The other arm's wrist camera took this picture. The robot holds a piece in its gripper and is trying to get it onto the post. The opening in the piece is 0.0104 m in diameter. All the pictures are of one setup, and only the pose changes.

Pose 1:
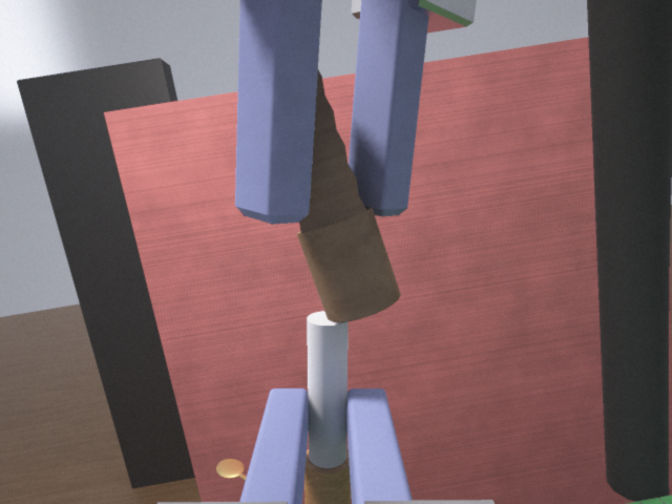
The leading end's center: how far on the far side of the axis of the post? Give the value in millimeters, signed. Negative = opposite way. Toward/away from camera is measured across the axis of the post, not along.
-4.8
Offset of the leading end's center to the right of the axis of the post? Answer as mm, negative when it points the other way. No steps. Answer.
8.3
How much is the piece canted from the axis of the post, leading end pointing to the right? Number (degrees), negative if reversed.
19.2
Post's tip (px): (327, 318)
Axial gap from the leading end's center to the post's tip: 4.6 mm

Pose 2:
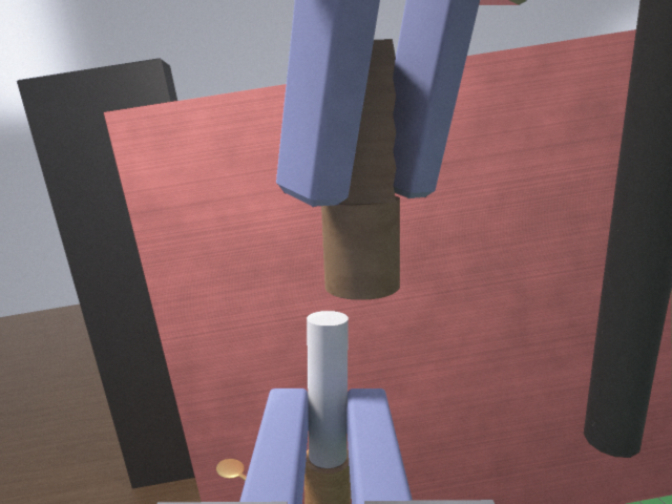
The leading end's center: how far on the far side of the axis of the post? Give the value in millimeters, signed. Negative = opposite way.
-0.7
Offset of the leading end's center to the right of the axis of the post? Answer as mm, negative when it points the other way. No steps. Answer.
8.0
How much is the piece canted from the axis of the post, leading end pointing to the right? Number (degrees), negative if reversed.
2.2
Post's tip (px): (327, 318)
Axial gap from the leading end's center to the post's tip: 7.8 mm

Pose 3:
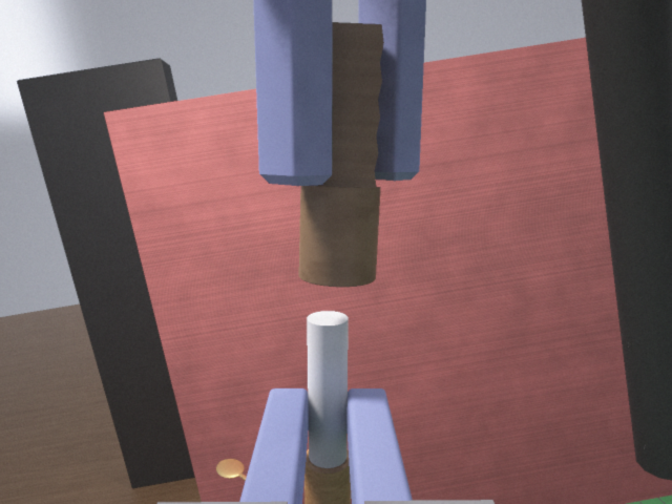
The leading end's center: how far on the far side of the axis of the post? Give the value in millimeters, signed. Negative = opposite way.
-3.1
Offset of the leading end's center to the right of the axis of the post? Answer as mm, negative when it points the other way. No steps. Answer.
2.2
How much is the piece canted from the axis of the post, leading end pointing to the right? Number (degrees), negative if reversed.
-2.0
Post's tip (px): (327, 318)
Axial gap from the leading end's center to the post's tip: 10.7 mm

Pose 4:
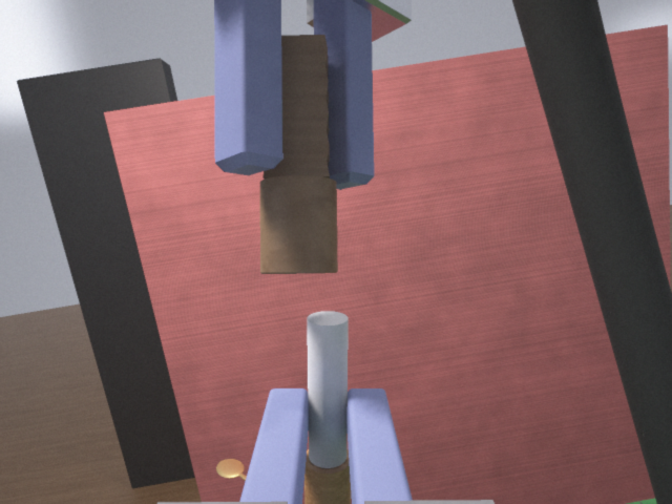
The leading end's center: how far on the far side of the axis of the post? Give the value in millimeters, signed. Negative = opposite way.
-2.5
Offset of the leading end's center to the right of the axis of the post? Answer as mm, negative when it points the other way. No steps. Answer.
-6.3
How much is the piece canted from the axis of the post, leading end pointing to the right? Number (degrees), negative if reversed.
0.2
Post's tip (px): (327, 318)
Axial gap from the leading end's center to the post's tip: 11.6 mm
